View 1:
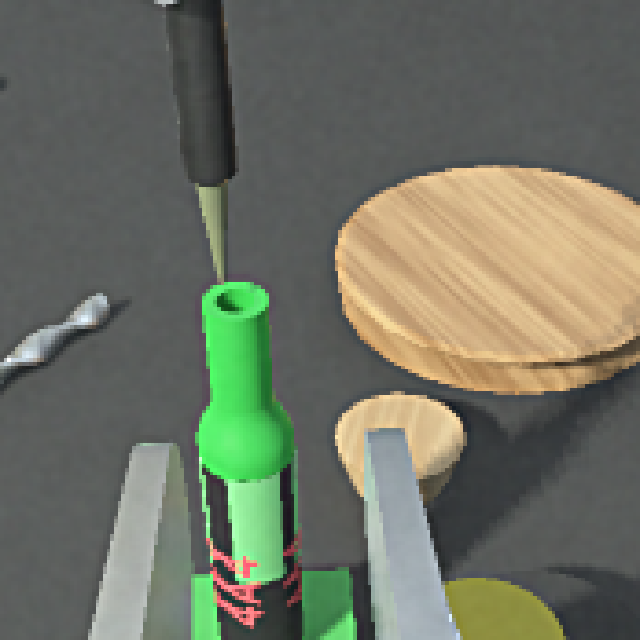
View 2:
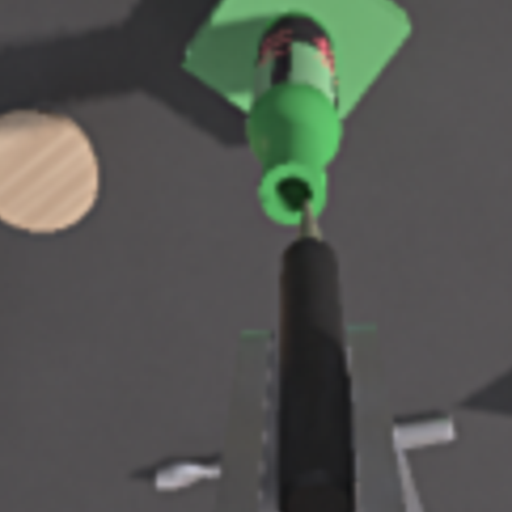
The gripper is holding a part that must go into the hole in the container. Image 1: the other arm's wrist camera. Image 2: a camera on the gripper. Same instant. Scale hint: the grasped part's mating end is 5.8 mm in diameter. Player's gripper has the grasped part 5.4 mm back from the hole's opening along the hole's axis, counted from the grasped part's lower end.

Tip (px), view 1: (222, 282)
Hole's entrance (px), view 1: (234, 300)
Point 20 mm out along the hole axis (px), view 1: (227, 207)
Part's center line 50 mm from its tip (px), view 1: (194, 14)
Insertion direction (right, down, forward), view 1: [0.03, 0.72, 0.69]
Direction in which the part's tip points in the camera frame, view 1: [0.05, 0.72, 0.69]
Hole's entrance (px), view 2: (292, 194)
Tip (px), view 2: (306, 204)
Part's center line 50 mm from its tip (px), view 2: (312, 353)
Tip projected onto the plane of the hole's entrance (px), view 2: (306, 192)
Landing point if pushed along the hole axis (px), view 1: (224, 306)

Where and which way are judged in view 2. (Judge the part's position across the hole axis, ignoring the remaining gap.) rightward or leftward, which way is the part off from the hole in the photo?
rightward

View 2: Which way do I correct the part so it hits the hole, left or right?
left

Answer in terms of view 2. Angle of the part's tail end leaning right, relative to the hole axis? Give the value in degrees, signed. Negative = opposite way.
1

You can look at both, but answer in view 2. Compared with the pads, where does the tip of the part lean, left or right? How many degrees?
Left, 1°
